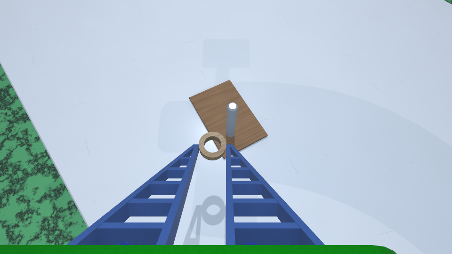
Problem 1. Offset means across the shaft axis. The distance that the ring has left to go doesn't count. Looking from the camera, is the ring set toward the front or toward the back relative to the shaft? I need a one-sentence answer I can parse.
It is set toward the front.
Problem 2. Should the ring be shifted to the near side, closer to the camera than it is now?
No
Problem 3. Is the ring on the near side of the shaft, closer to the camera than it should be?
Yes
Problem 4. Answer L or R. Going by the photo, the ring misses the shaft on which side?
L
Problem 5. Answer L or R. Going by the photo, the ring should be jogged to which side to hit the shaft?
R
